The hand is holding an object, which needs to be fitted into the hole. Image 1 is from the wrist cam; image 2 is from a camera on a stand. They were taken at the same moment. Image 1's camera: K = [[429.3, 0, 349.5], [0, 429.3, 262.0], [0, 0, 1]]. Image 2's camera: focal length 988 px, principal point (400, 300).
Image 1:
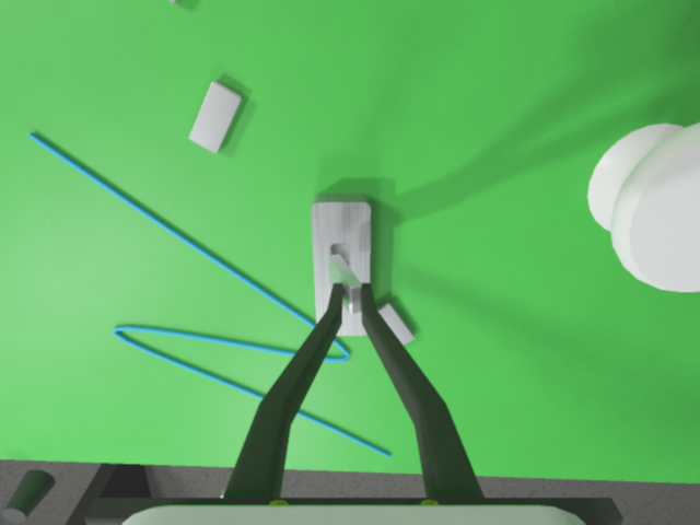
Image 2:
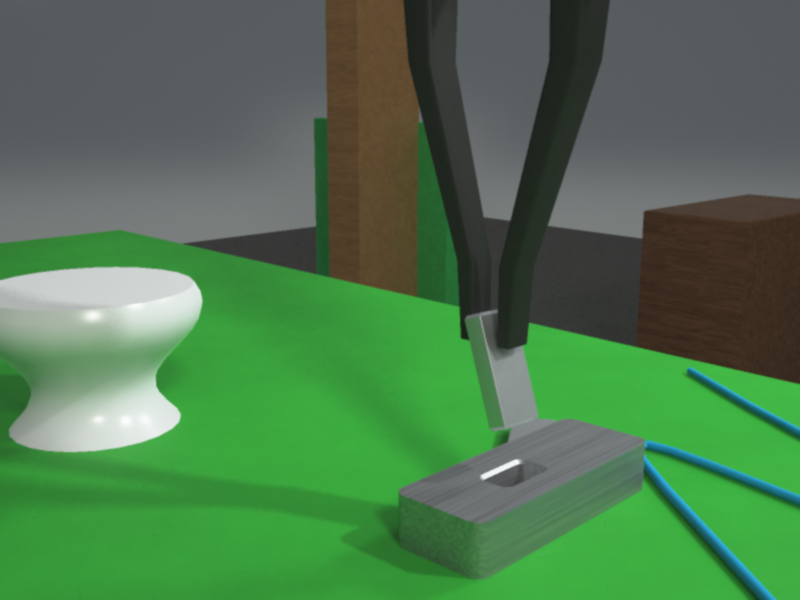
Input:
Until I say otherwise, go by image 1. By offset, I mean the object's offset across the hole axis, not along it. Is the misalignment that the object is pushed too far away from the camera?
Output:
No
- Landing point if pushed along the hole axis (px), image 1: (334, 253)
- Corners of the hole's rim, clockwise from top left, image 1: (331, 244), (348, 244), (349, 275), (332, 275)

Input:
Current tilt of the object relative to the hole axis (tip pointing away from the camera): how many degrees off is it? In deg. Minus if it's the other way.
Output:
-1.2
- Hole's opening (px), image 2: (513, 472)

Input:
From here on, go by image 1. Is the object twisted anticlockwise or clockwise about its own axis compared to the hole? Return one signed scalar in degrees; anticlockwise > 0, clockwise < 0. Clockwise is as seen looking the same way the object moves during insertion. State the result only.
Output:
-0.5

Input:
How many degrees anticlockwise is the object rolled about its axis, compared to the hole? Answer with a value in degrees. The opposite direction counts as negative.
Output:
-0.5
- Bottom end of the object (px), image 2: (514, 425)
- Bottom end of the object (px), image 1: (333, 267)
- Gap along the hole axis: 16.9 mm
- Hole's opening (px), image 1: (340, 260)

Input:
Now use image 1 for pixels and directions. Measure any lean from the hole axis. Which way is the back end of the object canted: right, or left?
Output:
It's canted right.

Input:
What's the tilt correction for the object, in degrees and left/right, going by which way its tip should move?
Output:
20.2° right
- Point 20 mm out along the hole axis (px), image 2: (515, 408)
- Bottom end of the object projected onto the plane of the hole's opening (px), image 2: (513, 479)

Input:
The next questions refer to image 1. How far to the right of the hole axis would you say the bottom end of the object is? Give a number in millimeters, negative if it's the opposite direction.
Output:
-3.4

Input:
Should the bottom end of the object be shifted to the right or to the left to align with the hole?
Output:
Right
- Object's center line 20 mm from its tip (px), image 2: (499, 357)
